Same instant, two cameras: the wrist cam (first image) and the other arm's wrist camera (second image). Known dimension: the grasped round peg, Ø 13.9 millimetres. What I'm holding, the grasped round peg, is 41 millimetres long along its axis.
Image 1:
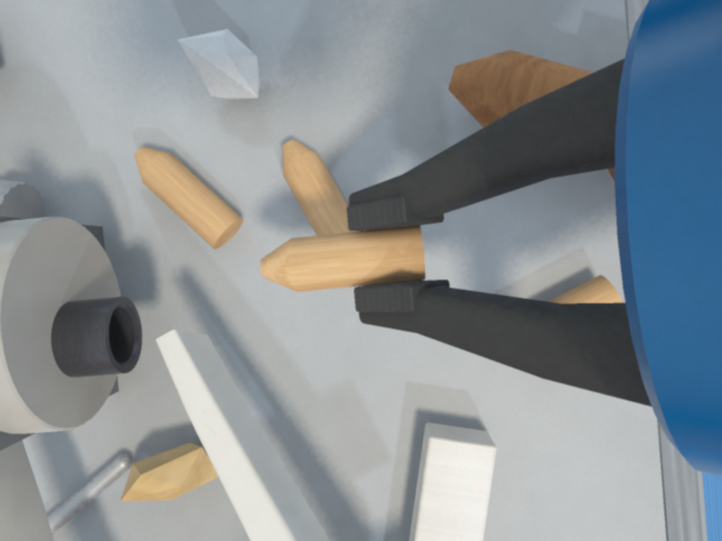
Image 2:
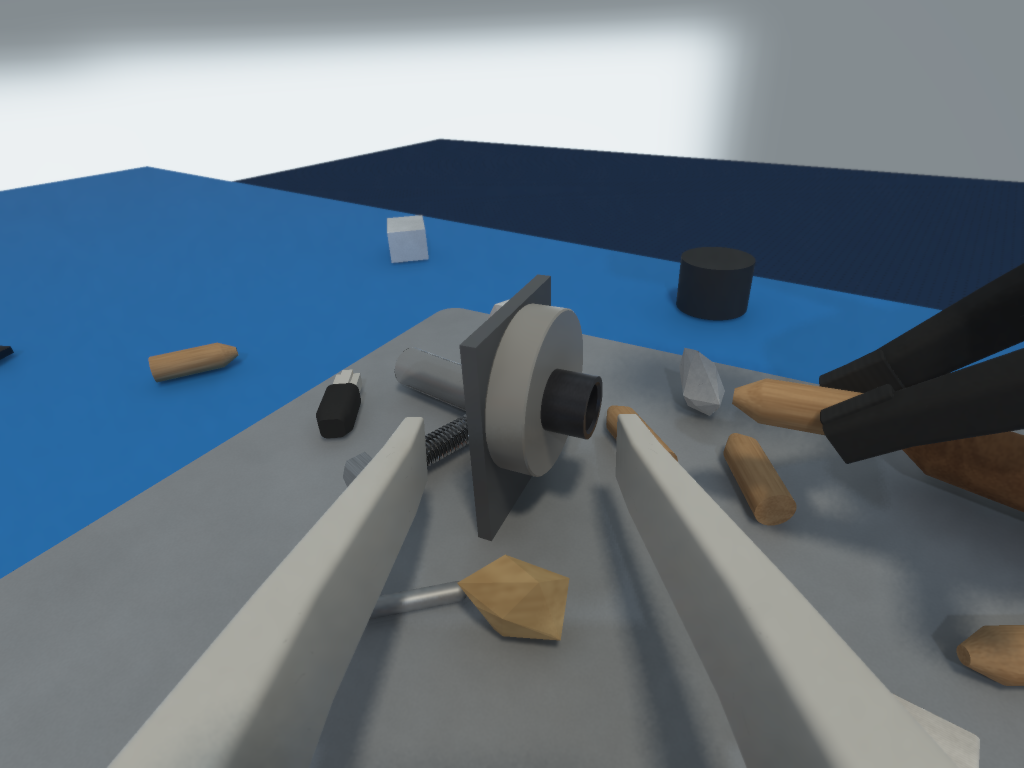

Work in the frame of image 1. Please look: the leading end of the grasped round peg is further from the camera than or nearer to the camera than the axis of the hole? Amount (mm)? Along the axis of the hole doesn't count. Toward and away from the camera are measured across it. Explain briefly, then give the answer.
Image 1: tip at (262, 268), hole at (124, 334)
Image 2: tip at (733, 396), hole at (593, 407)
Let g be the gap along the axis, d the offset away from image 1's camera, and s the offset downward in image 1
s ≈ -14.4 mm
In image 1 it looks 33.3 mm out along the axis: 0.89 g + 0.45 d + 0.02 s = 33.3
In image 2 it looks -12.2 mm across the axis (down is positive): 0.85 d + 0.53 s = -12.2
Solving: g = 40.5 mm, d = -5.4 mm
Answer: Nearer, 5.4 mm
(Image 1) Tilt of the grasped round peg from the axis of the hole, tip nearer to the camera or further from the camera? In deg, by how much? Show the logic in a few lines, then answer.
If it were straight, the grasped round peg would be seen about 77° from end-on
It's seen about 76° from end-on
Its tail end leans 77 - 76 = 1° nearer to the camera, so its tip points further from the camera
Answer: Further, 1°
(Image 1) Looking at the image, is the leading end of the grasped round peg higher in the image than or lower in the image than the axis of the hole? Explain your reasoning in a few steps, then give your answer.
Tip at (262, 268), hole at (124, 334)
Gap along the axis ≈ 40.3 mm
Pushed straight in, it lands at (110, 281)
Its miss has a component of 54.1 px toward the top of the picture
Scale that way ≈ 3.76 px/mm
Offset = 54.1 / 3.76 = 14.4 mm
Answer: Higher
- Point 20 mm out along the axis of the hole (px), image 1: (197, 328)
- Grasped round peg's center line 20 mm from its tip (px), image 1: (339, 260)
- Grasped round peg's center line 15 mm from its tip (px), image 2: (786, 404)
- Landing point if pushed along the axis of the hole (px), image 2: (606, 373)
